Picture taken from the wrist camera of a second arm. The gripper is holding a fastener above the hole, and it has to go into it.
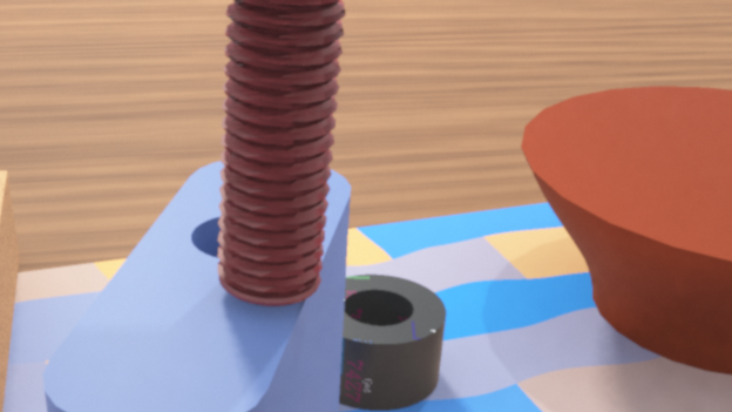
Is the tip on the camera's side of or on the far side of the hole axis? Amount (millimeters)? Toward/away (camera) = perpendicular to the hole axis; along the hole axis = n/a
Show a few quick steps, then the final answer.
Tip at [268, 281], hole at [242, 236]
Gap along the axis ≈ 1.6 mm
Pushed straight in, it lands at [268, 290]
Its miss has a component of 53.3 px towards the camera
Scale that way ≈ 2.98 px/mm
Offset = 53.3 / 2.98 = 17.9 mm
Answer: 17.9 mm to the camera's side
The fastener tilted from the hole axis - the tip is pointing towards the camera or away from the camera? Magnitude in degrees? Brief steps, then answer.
If it were straight, the fastener would be seen about 61° from end-on
It's seen about 59° from end-on
Its rear end leans 61 - 59 = 2° towards the camera, so its tip points away from the camera
Answer: 2° away
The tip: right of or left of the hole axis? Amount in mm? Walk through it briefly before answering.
Tip at [268, 281], hole at [242, 236]
Gap along the axis ≈ 1.6 mm
Pushed straight in, it lands at [268, 290]
Its miss has a component of 26.7 px right
Scale that way ≈ 6.24 px/mm
Offset = 26.7 / 6.24 = 4.3 mm
Answer: 4.3 mm right
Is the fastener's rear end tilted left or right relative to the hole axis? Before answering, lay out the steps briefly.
Tip at [268, 281]
30 mm back along its center line: [280, 91]
If it were straight, that would be at [270, 89]
The difference has a component of 10.0 px right
At about 7.33 px/mm, that's 10.0 / 7.33 = 1.4 mm
Its rear end leans asin(1.4 / 30) = 3° that way, so its tip points left
Answer: right
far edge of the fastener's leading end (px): [268, 257]
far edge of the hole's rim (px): [242, 214]
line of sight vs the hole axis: 63°
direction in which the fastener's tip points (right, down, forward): [-0.08, 0.83, 0.55]
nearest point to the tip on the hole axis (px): [242, 227]
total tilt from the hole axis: 3°
